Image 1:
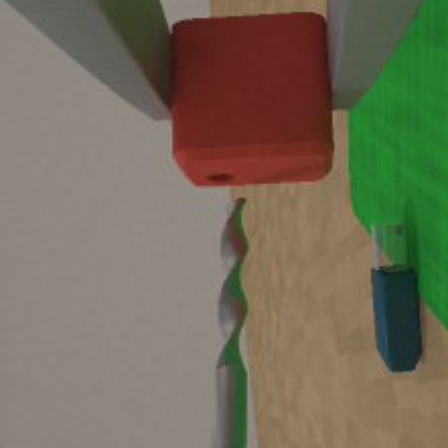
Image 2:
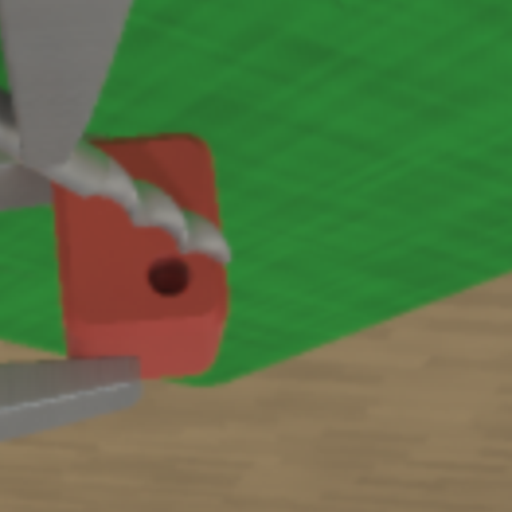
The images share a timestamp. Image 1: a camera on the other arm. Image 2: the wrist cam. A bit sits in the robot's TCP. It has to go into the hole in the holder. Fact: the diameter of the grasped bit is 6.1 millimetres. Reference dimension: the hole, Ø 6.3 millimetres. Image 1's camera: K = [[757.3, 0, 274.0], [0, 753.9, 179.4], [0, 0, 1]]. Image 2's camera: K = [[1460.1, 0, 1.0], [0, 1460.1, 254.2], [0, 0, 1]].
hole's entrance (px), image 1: (222, 178)
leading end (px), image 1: (235, 204)
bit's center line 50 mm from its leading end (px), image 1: (229, 423)
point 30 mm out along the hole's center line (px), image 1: (226, 321)
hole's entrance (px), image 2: (169, 274)
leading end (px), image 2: (215, 249)
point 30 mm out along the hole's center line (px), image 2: (177, 205)
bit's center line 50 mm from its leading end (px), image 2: (49, 148)
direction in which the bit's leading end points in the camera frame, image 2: [0.51, 0.23, 0.83]
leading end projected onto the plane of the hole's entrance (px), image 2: (213, 258)
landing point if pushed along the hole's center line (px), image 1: (235, 185)
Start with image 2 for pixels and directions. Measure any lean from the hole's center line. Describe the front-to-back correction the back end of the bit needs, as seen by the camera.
Leaning away from the camera
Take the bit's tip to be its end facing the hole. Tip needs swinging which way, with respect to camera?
Toward the camera.
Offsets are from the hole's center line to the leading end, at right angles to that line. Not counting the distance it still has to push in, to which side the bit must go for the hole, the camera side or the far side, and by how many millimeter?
To the camera side, 3.7 mm.
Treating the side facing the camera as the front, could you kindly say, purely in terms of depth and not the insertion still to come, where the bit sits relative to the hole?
Behind it
